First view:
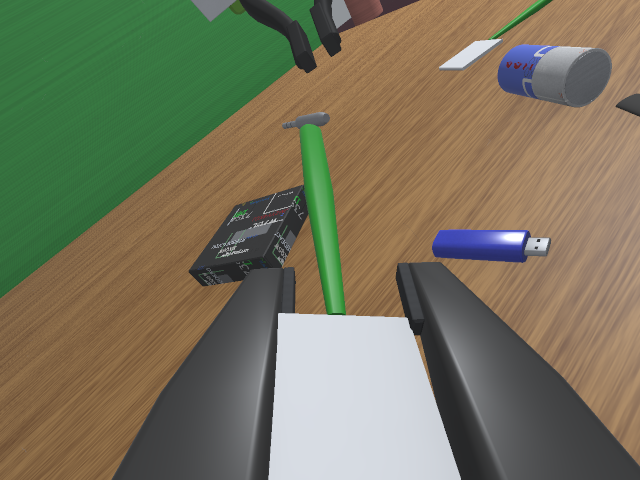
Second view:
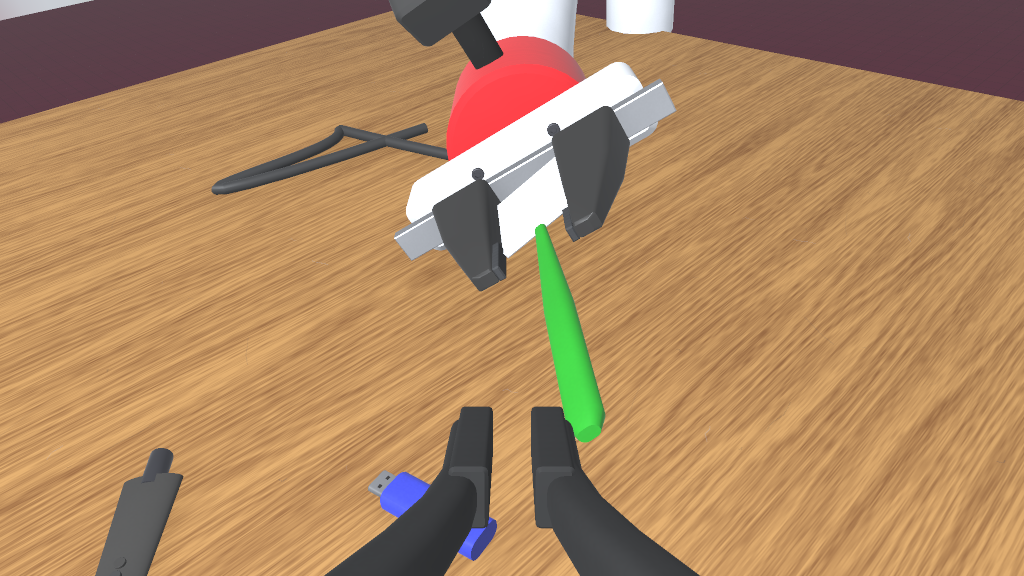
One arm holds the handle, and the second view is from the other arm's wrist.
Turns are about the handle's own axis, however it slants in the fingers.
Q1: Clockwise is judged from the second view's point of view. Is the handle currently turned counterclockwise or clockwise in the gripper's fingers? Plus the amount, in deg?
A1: 10° counterclockwise

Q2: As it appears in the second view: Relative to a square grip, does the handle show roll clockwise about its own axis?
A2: no

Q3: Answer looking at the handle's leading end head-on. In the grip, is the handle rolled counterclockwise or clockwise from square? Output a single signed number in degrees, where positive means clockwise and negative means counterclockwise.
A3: -10

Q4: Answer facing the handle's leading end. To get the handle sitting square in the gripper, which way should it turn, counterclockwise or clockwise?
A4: clockwise
